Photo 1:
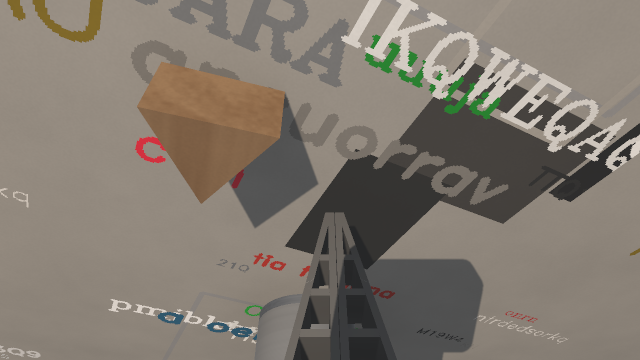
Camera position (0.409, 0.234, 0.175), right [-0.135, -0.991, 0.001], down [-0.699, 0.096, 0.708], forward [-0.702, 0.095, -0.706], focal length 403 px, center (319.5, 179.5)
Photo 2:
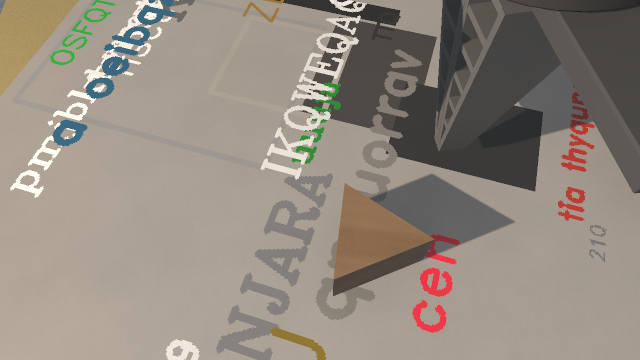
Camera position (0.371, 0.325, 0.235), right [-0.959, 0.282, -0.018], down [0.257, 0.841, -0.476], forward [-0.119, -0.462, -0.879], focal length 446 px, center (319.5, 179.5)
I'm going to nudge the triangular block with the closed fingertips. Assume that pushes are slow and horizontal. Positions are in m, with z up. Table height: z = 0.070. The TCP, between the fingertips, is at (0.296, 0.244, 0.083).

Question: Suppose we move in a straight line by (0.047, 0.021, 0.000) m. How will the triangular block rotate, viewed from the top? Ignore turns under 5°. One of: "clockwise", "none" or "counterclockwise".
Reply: counterclockwise

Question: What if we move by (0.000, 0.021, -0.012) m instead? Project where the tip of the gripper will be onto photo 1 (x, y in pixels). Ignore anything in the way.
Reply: (278, 202)

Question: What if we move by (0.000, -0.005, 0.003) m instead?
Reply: (349, 227)
